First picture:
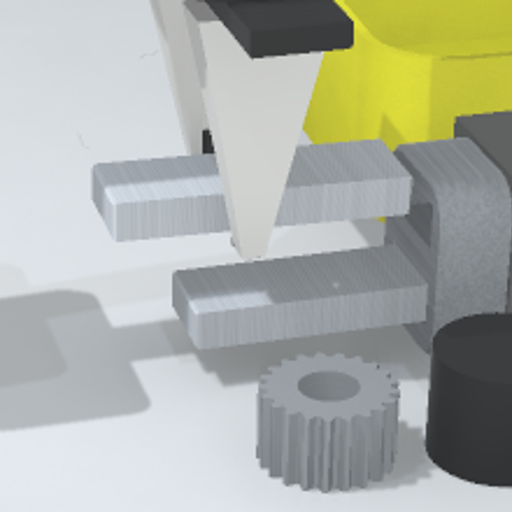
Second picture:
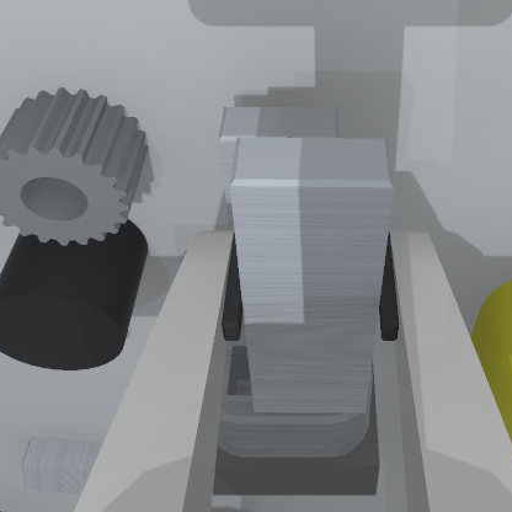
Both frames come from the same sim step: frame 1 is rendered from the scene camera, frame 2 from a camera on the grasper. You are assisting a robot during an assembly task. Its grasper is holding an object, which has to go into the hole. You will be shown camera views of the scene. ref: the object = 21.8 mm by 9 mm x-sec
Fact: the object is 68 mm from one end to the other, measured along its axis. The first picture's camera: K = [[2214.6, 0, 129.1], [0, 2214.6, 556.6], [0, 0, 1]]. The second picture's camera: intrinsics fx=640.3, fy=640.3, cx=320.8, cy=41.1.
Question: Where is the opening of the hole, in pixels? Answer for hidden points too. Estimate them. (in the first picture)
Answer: (413, 206)

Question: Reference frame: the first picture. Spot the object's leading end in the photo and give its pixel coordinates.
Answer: (396, 175)

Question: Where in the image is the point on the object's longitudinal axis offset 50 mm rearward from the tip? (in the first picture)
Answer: (180, 195)

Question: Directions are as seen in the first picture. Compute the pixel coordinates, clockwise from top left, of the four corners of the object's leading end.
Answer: (383, 142), (413, 177), (410, 210), (381, 173)

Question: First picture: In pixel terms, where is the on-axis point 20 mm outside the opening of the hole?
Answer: (328, 216)

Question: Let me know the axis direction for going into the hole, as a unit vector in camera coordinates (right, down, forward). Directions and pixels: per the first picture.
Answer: [0.97, -0.14, 0.19]

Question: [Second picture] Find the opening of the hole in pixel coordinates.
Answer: (284, 369)

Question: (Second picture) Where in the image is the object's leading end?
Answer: (310, 390)

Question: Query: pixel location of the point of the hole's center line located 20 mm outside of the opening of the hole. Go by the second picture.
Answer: (281, 316)

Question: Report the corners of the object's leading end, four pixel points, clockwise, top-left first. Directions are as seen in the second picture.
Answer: (260, 370), (360, 371), (362, 411), (257, 410)

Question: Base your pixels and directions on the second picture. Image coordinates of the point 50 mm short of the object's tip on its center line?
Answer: (311, 237)

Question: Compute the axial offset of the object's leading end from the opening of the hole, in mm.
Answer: 2.3 mm

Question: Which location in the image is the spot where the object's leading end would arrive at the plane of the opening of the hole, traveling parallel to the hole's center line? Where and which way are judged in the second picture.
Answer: (310, 396)

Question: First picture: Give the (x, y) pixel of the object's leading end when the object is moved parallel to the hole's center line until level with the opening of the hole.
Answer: (406, 174)

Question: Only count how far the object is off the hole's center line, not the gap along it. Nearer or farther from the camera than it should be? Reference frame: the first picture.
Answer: farther

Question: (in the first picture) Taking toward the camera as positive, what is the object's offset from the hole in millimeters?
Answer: -2.6 mm

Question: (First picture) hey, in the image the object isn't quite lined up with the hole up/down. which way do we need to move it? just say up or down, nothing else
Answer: down

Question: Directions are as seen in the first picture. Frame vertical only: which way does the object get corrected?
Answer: Toward the bottom
